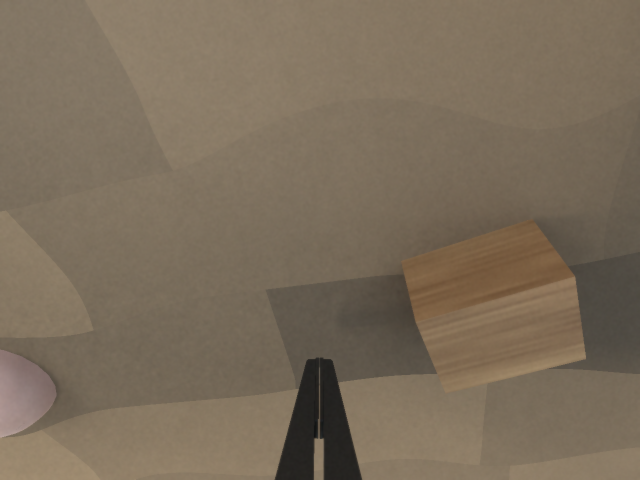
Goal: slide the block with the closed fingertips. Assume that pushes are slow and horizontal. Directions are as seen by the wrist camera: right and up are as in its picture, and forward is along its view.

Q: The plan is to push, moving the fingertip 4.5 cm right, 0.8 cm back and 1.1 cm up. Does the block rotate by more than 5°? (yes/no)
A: yes
